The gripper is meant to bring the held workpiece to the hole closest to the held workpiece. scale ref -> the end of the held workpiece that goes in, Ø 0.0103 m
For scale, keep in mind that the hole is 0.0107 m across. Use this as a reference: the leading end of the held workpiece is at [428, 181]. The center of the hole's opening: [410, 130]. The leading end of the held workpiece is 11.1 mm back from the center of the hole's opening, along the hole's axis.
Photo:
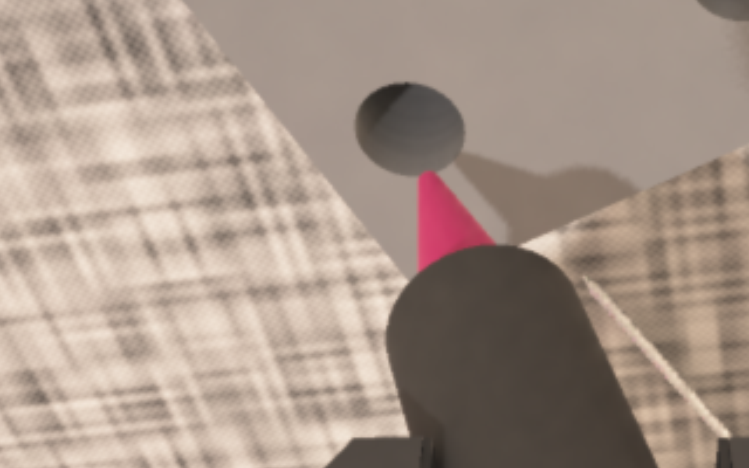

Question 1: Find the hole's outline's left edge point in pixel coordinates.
[354, 122]
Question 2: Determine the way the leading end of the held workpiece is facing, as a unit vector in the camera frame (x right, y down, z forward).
[-0.24, -0.64, 0.73]
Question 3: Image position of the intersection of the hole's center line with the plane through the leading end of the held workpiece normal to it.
[401, 200]
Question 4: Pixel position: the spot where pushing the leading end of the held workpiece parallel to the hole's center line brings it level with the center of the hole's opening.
[436, 111]
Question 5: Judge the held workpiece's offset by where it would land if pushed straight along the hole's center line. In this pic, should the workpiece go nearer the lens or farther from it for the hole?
Farther
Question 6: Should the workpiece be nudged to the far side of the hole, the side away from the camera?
Yes
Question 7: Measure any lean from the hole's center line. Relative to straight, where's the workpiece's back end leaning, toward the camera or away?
It's leaning toward the camera.
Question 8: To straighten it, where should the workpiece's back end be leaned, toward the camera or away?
It should be leaned away from the camera.
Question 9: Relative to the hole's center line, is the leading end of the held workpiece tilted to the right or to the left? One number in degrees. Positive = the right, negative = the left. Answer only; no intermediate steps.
-13
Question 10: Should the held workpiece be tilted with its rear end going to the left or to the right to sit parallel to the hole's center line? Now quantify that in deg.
Left, 13 degrees
